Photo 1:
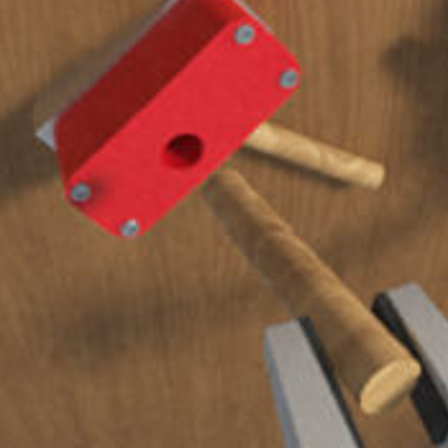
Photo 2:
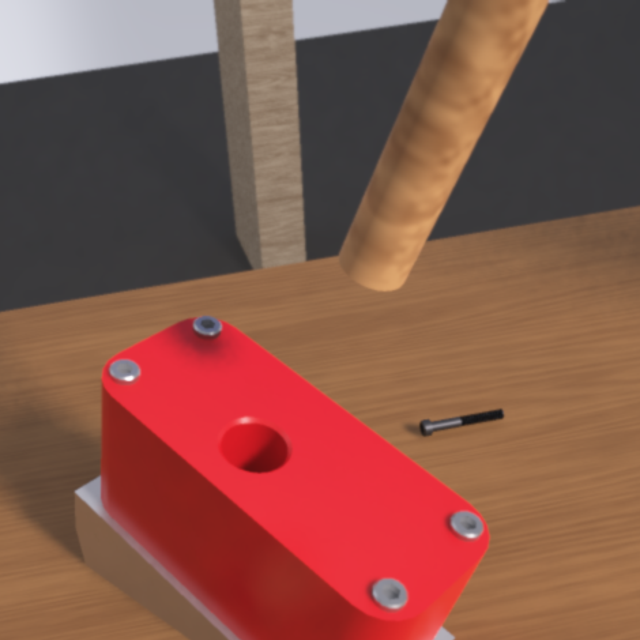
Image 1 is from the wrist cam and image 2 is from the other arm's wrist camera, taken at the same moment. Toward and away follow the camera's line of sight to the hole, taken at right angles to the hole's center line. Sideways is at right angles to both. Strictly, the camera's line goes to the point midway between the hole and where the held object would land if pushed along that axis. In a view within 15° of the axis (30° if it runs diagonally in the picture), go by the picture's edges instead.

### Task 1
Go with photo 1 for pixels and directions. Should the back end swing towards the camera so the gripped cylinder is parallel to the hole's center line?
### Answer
No

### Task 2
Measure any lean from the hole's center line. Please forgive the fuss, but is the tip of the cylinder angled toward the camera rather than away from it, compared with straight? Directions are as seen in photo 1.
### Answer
No

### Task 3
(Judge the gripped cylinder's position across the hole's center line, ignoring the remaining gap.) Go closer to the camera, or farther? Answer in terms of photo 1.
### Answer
Farther.

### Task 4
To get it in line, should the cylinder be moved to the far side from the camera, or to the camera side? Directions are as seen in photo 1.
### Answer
To the far side from the camera, 11.6 mm.
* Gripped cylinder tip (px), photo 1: [222, 189]
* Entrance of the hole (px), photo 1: [183, 153]
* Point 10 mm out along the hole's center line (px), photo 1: [192, 170]
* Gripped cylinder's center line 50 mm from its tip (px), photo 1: [316, 300]
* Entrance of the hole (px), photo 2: [255, 444]
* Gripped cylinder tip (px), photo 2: [372, 267]
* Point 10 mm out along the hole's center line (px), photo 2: [263, 405]
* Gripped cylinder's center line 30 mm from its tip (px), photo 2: [462, 74]
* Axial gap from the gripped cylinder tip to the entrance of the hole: 38.8 mm
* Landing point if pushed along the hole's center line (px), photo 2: [320, 442]
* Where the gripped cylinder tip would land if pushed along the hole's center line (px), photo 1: [179, 117]

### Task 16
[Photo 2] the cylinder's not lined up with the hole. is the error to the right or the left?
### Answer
to the right

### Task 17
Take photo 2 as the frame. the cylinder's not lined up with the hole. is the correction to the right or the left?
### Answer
to the left
